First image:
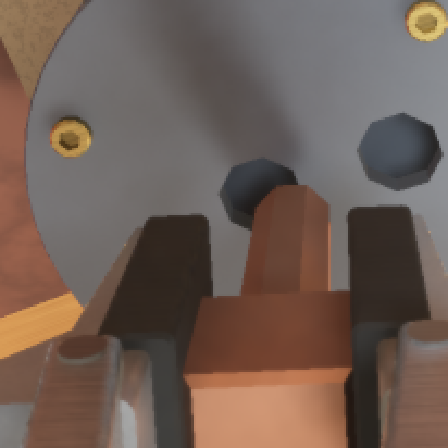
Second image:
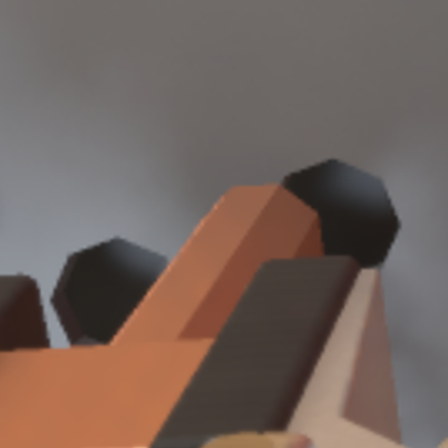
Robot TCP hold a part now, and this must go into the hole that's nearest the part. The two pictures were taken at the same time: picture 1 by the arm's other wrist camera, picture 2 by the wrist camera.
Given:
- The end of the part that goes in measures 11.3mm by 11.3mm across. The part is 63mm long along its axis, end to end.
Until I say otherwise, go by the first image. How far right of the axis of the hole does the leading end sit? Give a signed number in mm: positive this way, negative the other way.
5
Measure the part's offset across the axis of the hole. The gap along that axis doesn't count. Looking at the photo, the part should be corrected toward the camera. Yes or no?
No
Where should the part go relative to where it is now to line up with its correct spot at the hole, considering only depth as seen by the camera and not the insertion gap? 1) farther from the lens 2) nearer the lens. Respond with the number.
1
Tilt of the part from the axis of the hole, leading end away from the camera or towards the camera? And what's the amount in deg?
away, 9 degrees
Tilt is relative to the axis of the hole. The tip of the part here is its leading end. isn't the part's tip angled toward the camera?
no
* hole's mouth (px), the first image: (261, 196)
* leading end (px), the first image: (293, 220)
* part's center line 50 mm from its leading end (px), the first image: (277, 391)
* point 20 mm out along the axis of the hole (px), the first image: (250, 267)
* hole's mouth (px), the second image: (333, 223)
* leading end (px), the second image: (263, 238)
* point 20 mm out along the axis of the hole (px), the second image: (294, 265)
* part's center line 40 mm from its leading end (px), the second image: (146, 422)
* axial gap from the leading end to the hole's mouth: 7 mm
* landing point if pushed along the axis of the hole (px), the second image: (278, 224)
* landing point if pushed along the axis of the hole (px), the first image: (295, 196)
